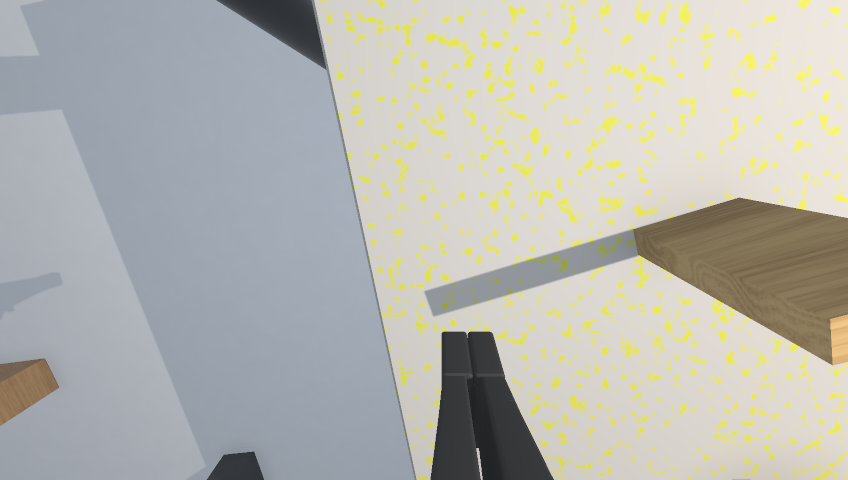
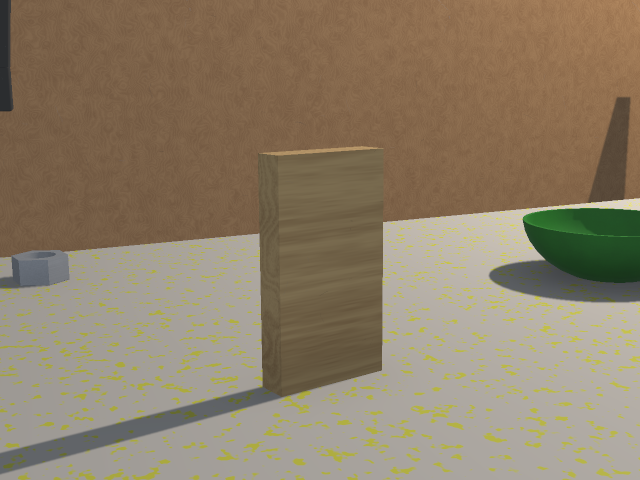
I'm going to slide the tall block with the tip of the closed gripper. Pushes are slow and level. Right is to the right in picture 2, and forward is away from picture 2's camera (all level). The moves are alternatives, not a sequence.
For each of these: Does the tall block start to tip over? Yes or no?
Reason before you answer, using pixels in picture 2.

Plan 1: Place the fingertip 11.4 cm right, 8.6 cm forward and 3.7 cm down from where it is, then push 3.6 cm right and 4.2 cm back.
Center of mass: (323, 267)
Path: (267, 172) to (335, 180)
The push is 10.7 cm up, and the edge of the base is 0.9 cm past the center of mass.
Tipping takes table friction over about 0.1, and most tables have more.
Answer: Yes

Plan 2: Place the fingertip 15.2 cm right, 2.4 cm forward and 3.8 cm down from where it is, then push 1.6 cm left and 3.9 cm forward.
Center of mass: (323, 267)
Path: (338, 187) to (306, 178)
The push is 10.6 cm up, and the edge of the base is 1.0 cm past the center of mass.
Tipping takes table friction over about 0.1, and most tables have more.
Answer: Yes
